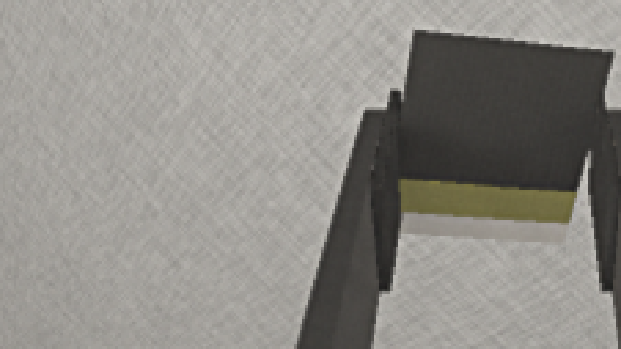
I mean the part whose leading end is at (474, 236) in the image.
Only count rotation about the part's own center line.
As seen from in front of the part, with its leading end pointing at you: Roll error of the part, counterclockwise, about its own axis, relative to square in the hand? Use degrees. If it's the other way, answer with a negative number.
-9

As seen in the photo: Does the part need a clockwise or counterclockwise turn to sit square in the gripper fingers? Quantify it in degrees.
9 degrees clockwise
